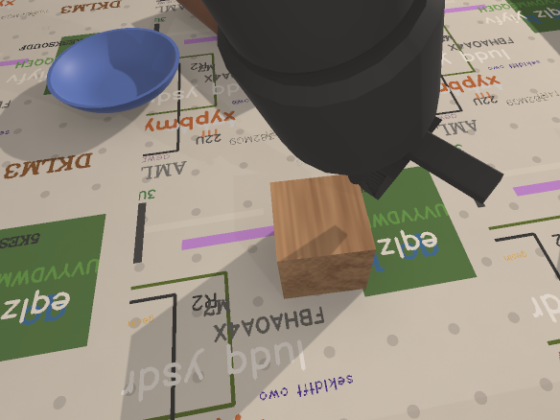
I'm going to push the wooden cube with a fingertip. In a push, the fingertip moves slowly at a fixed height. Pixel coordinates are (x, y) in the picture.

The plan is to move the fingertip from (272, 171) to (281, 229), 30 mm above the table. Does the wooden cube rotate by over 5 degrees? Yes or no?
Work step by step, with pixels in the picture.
In the picture, it goes mostly down.
The center of mass is at (319, 237). Projected to the push's height, it's at (319, 232).
The push's line passes left of the center of mass.
Pushing down, left of the center of mass, turns it counterclockwise.
Answer: Yes
